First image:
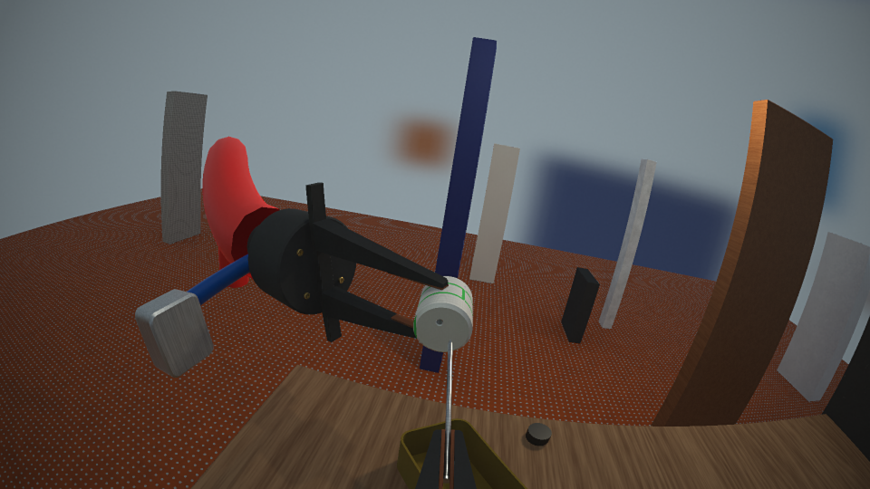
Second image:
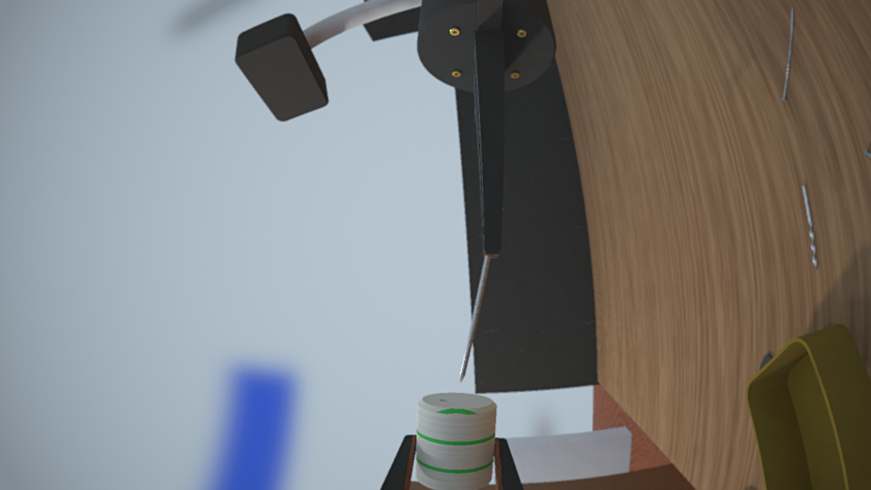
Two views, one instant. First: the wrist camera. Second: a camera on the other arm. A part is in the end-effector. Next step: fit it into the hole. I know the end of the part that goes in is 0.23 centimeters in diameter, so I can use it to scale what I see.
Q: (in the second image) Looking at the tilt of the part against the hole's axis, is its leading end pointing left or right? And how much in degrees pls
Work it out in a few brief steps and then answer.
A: Leading end at (460, 382)
50 mm back along its center line: (486, 262)
If it were straight, that would be at (464, 258)
The difference has a component of 22.4 px right
At about 2.44 px/mm, that's 22.4 / 2.44 = 9.2 mm
Its back end leans asin(9.2 / 50) = 11° that way, so its leading end points left
So: 11 deg left

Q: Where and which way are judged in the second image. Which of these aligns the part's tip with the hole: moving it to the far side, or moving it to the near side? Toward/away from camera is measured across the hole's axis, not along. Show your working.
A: The second image: leading end at (460, 382), hole at (445, 400)
The first image: leading end at (450, 339), hole at (439, 322)
Let g be the gap along the axis, d the offset away from the second image's camera, and s the offset to the right in the second image
s ≈ 5.7 mm
In the second image it looks 7.4 mm out along the axis: 0.97 g + 0.24 d = 7.4
In the first image it looks 6.6 mm across the axis (right is positive): 0.99 d + 0.15 s = 6.6
Solving: g = 6.2 mm, d = 5.8 mm
So: Near side

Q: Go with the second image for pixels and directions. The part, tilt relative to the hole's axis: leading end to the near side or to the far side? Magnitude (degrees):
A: 2 deg to the near side

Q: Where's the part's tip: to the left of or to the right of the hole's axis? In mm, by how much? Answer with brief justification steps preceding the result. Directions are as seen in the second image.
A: Leading end at (460, 382), hole at (445, 400)
Gap along the axis ≈ 6.3 mm
Pushed straight in, it lands at (459, 397)
Its miss has a component of 14.7 px right
Scale that way ≈ 2.56 px/mm
Offset = 14.7 / 2.56 = 5.7 mm
So: 5.7 mm right
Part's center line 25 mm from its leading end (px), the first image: (449, 378)
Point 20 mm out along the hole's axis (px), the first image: (435, 345)
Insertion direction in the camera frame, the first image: [0.09, -0.32, 0.94]
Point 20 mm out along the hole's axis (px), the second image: (447, 349)
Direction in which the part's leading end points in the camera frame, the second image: [-0.22, 0.95, -0.24]
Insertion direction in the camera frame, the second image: [-0.04, 0.98, -0.21]
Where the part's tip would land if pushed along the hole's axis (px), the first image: (451, 332)
